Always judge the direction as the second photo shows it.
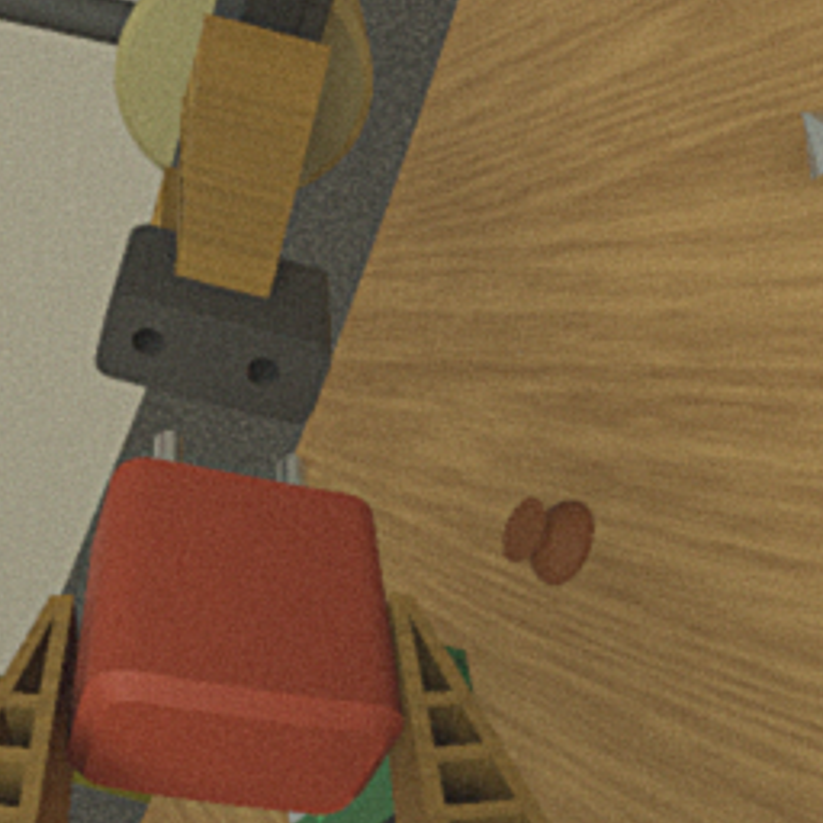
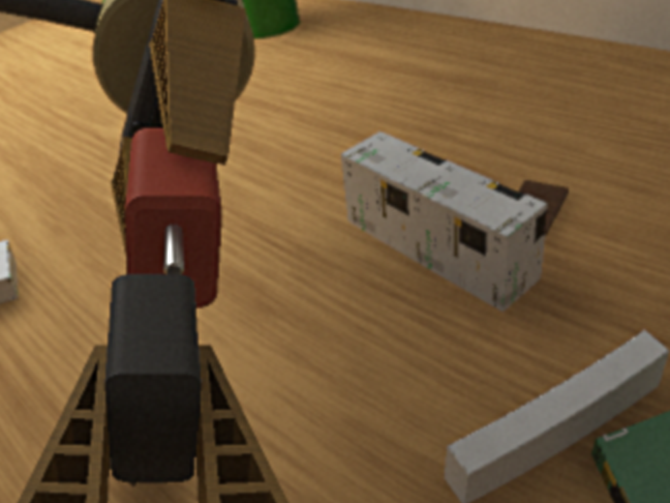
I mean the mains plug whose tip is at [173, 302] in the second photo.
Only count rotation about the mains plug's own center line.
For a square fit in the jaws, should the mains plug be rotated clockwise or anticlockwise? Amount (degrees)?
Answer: 15 degrees clockwise

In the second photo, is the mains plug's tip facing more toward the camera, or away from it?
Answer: Toward
